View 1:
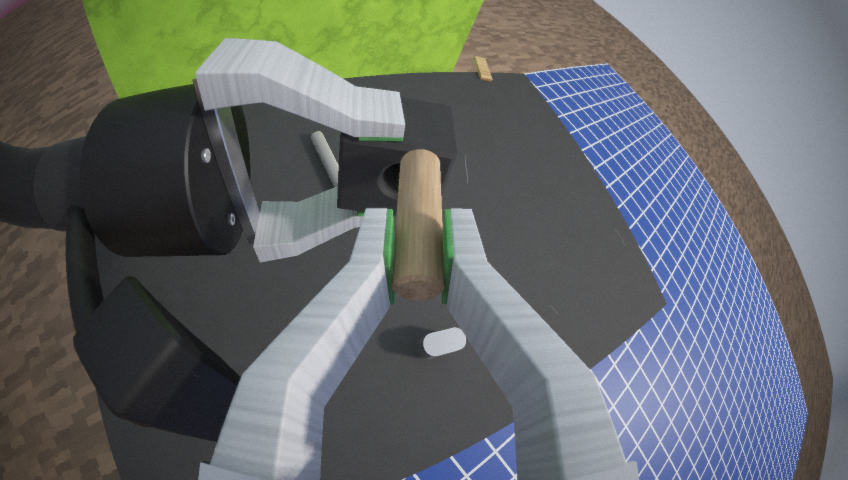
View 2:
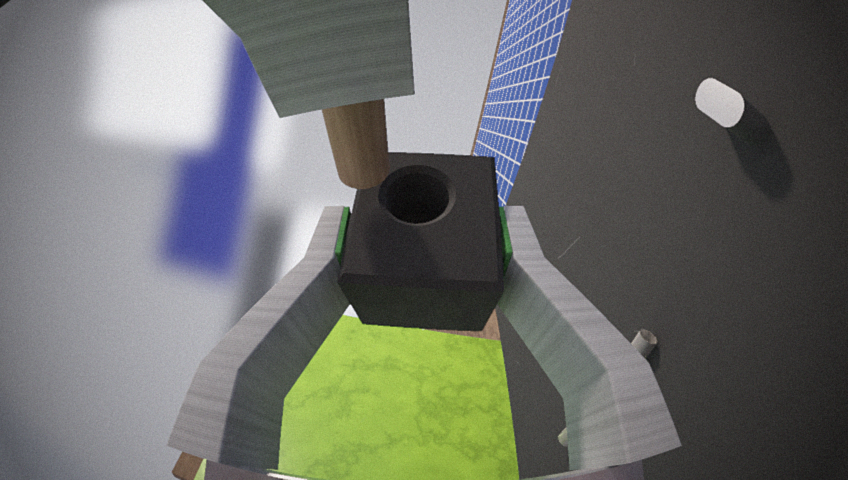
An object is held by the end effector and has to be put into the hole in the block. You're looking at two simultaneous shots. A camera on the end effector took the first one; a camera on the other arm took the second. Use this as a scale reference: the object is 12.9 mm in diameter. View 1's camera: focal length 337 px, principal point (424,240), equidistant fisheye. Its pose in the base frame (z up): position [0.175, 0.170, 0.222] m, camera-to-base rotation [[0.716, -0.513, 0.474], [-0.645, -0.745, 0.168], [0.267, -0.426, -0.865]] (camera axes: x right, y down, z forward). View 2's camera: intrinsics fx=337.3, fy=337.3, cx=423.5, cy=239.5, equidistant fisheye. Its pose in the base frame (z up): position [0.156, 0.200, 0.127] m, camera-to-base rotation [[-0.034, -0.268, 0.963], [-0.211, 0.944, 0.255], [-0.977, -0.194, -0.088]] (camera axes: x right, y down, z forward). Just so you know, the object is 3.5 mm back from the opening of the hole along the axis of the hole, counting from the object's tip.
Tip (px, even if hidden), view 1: (420,162)
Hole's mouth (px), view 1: (403,182)
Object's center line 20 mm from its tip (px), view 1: (419,208)
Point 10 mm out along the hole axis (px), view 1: (402,202)
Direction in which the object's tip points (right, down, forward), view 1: [0.00, -0.81, 0.58]
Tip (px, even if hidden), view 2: (364,171)
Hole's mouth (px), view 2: (416,193)
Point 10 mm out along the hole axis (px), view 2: (415,165)
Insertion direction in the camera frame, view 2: [0.01, 0.51, 0.86]
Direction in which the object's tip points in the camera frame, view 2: [-0.02, 0.51, 0.86]
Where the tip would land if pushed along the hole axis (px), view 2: (366,180)
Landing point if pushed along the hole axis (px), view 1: (420,155)
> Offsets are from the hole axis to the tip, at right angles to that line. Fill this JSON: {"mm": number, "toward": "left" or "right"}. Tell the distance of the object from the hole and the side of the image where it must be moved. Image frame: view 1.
{"mm": 5.5, "toward": "left"}
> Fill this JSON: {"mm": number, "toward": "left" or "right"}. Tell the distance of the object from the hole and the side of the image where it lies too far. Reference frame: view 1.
{"mm": 5.5, "toward": "right"}
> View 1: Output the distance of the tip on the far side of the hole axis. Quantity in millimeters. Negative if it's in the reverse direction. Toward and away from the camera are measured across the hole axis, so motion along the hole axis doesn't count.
-12.5
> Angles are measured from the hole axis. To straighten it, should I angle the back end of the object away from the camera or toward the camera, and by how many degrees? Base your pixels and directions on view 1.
Toward the camera, 2 degrees
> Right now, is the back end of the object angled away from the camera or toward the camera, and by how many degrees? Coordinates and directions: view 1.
Away from the camera, 2 degrees
